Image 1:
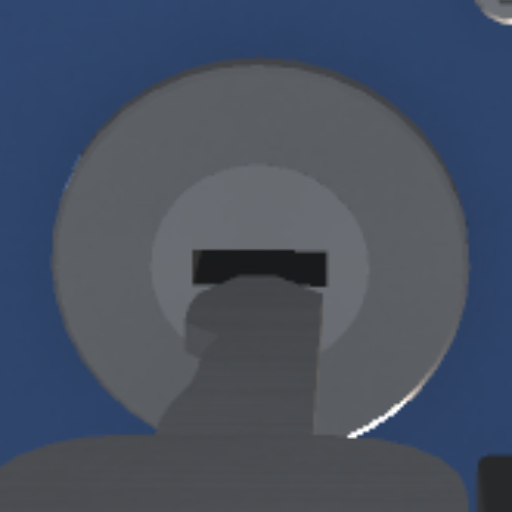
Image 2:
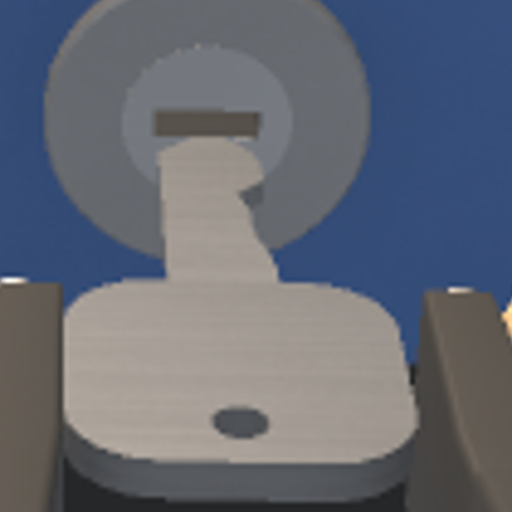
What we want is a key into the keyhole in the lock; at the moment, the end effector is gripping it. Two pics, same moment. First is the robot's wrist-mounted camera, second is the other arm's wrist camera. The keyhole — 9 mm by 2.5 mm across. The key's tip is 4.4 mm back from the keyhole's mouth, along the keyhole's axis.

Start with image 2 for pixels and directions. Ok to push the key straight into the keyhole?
Yes. It's lined up and straight, so guide it straight in.
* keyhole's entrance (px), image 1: [259, 268]
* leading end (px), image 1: [258, 291]
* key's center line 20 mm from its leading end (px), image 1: [238, 420]
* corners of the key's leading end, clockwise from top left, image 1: [238, 276], [277, 276], [278, 306], [238, 305]
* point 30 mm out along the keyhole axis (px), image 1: [229, 466]
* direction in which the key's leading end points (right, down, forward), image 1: [0.02, -0.27, 0.96]
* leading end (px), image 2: [207, 147]
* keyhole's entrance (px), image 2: [206, 123]
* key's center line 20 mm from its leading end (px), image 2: [220, 265]
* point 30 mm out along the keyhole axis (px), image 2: [225, 300]
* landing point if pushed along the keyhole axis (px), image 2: [205, 124]
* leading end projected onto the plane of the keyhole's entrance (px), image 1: [261, 267]

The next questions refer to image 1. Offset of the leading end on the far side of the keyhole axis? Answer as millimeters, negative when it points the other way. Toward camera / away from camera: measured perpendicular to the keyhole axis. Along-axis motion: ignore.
-0.1
